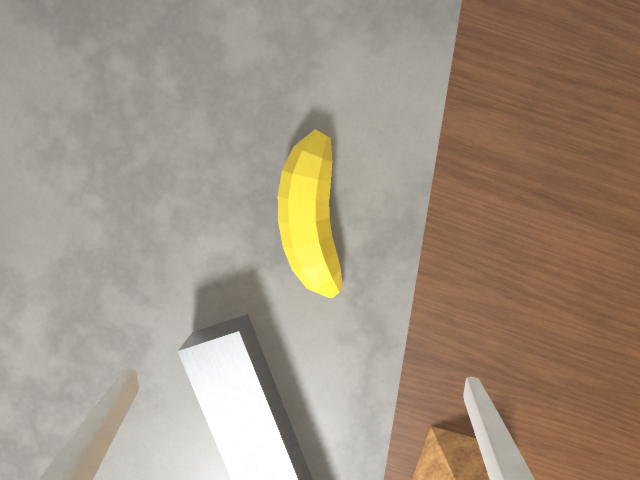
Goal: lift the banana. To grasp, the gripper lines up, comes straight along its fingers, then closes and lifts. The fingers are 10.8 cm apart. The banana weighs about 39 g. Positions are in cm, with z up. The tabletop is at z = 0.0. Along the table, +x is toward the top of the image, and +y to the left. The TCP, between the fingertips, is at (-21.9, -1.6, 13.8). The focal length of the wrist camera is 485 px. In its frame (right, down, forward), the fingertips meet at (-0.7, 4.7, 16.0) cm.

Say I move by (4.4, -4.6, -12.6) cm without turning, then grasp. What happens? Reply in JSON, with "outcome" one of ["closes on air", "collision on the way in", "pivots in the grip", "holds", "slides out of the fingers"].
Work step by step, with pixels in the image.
Open fingertips: (300, 205) and (492, 208)
Their height above the table: 1.2 cm
Way in: a finger hits the banana at (295, 221).
Answer: {"outcome": "collision on the way in"}
